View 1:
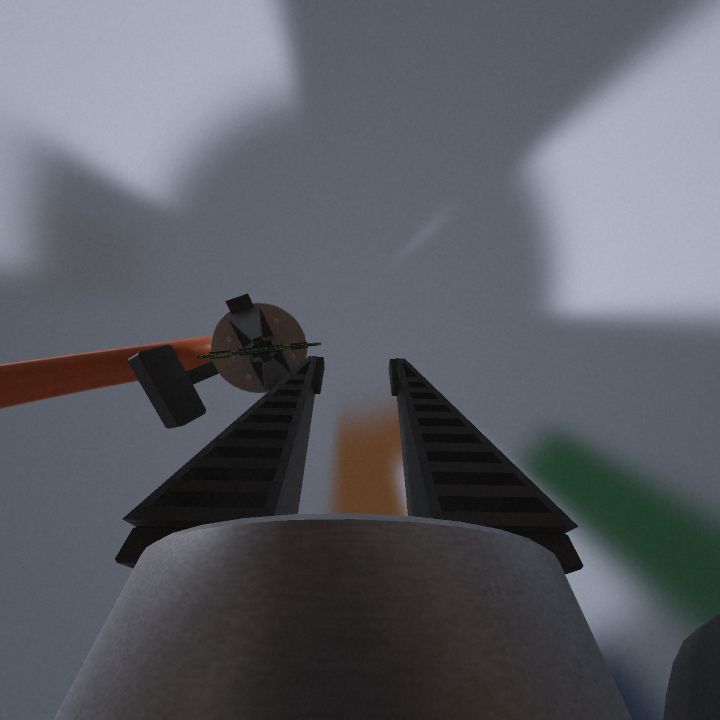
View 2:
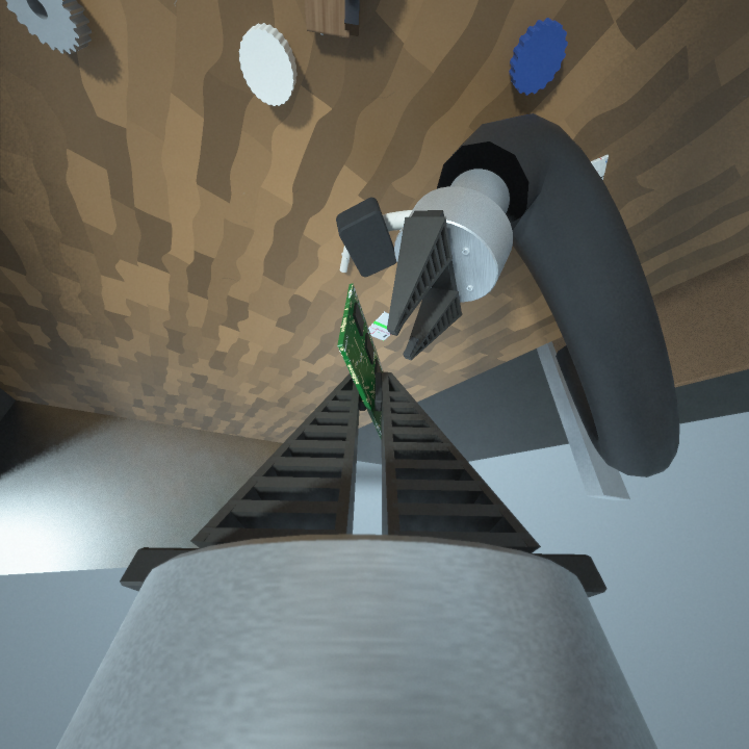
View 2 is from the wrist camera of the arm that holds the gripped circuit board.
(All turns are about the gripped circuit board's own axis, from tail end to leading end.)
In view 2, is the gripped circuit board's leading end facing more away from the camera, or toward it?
Away

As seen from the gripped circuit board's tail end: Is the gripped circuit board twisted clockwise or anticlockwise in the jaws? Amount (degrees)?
Anticlockwise, 17°
